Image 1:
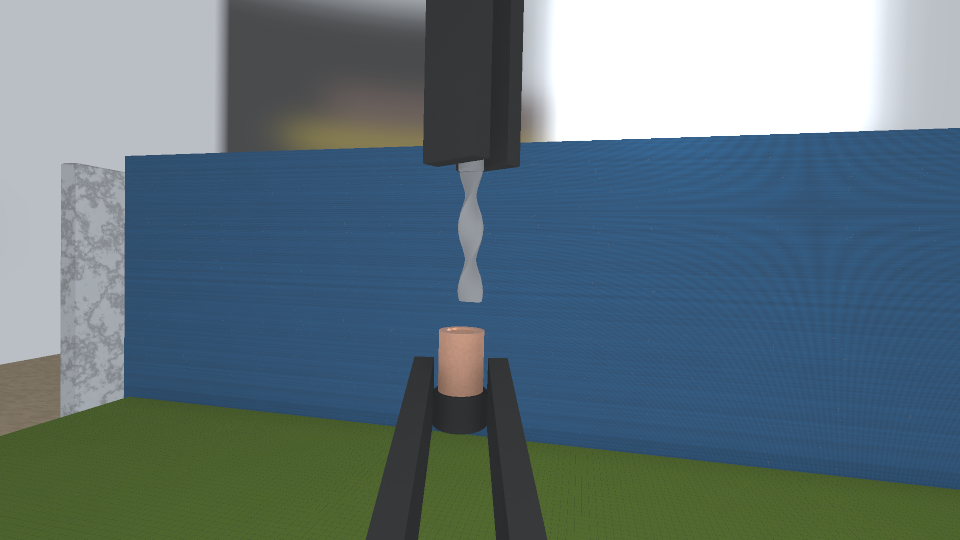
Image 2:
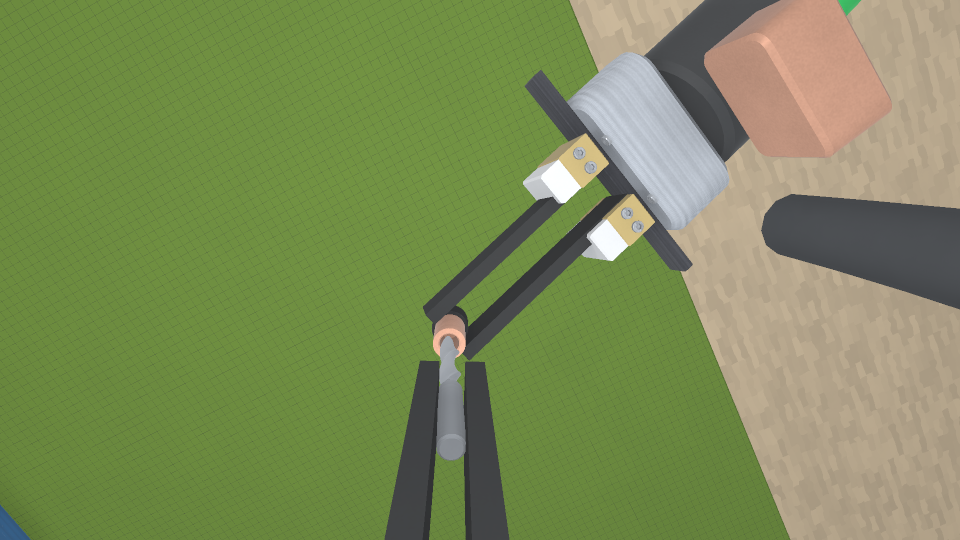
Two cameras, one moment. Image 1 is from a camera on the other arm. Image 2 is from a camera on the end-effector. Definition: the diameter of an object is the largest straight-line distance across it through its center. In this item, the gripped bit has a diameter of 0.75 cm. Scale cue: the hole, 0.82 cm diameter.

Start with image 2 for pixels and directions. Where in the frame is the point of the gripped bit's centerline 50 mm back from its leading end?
(450, 409)
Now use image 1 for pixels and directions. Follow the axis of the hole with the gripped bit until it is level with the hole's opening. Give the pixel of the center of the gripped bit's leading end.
(469, 331)
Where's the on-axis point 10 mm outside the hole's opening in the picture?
(462, 297)
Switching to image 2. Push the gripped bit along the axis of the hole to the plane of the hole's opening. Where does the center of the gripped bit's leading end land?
(449, 336)
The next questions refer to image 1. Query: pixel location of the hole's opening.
(461, 330)
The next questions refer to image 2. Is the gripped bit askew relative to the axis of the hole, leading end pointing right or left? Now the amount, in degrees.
left, 1°
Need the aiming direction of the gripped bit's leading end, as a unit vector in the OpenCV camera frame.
[-0.07, -0.21, 0.98]
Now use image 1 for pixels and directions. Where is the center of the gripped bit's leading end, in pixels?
(470, 301)
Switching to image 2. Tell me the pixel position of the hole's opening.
(449, 343)
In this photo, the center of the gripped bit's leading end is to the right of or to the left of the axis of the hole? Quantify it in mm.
right, 0.1 mm
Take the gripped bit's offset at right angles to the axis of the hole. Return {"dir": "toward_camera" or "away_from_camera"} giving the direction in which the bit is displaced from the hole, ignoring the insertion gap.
{"dir": "toward_camera"}
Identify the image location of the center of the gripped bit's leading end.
(449, 344)
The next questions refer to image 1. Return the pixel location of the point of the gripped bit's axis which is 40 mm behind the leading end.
(471, 165)
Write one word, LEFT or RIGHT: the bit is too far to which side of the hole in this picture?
RIGHT
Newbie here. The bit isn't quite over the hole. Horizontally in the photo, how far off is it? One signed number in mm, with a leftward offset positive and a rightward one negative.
-2.3 mm
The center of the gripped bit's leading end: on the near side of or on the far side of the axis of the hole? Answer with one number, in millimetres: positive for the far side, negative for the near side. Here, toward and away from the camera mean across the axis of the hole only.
-2.4
